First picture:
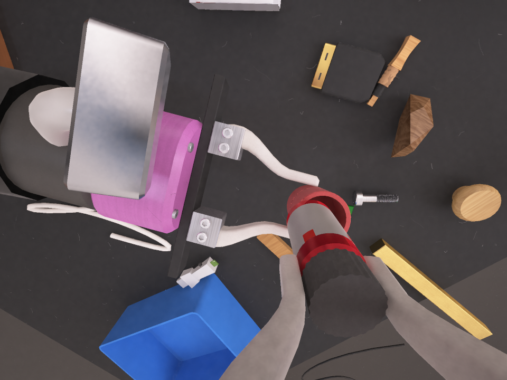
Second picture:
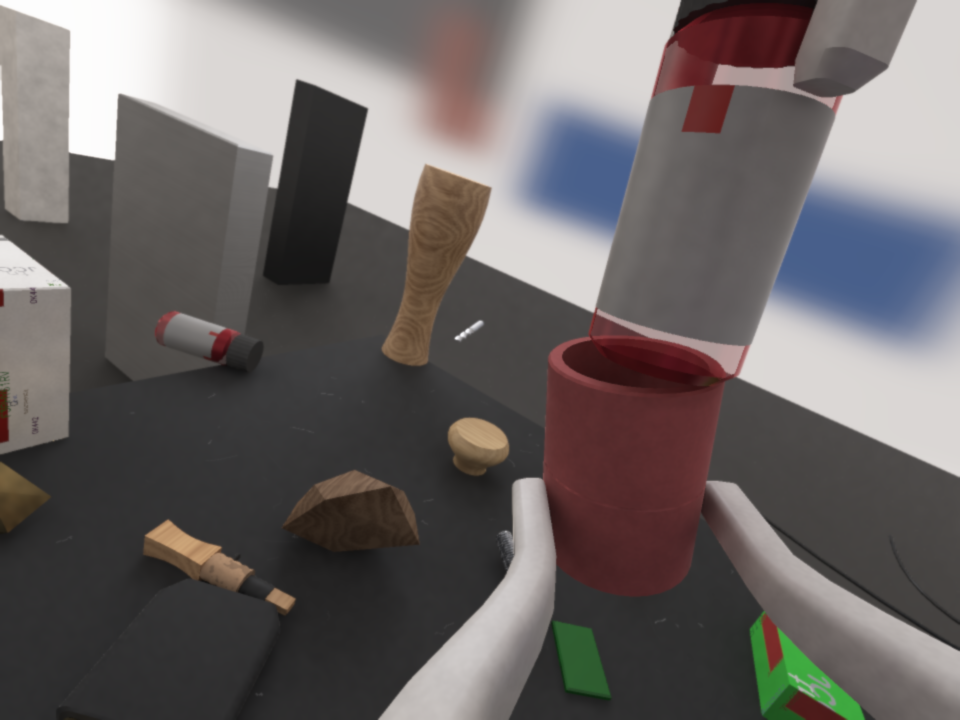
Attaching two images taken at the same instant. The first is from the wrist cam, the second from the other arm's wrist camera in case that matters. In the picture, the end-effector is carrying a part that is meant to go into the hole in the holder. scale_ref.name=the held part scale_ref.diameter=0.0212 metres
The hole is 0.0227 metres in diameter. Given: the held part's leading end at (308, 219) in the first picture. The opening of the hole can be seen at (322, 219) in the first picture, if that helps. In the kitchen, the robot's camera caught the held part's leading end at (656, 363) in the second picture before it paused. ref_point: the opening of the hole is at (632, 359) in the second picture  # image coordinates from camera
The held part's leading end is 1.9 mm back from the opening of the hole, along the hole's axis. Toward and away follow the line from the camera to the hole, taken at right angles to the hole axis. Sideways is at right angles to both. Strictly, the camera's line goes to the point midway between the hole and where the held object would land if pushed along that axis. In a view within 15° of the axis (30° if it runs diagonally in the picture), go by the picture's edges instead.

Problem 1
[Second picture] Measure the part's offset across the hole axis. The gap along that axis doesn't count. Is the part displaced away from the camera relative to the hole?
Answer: No
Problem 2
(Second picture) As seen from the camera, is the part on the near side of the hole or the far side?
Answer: near
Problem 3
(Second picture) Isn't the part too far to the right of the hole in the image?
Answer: Yes
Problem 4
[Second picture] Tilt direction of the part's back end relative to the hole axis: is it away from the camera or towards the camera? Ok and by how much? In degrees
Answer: Away, 7°
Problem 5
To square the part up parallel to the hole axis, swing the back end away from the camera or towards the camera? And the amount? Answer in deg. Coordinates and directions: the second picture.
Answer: Towards, 7°
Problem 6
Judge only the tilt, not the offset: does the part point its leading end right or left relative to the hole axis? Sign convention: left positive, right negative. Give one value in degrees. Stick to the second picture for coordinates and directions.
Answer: 9
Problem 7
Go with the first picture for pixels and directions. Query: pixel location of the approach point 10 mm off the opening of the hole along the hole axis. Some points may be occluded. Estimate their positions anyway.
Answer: (327, 224)
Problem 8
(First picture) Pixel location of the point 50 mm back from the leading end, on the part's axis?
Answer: (342, 295)
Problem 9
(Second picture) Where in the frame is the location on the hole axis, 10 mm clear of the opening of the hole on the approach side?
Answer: (639, 299)
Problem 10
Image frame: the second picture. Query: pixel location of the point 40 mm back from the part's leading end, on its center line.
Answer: (752, 58)
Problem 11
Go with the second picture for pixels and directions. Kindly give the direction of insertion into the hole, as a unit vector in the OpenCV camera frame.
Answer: [0.01, 0.94, 0.34]
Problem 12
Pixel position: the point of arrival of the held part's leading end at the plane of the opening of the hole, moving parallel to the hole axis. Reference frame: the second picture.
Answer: (655, 375)
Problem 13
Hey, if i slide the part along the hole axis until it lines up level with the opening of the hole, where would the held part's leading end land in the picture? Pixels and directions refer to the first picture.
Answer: (307, 218)
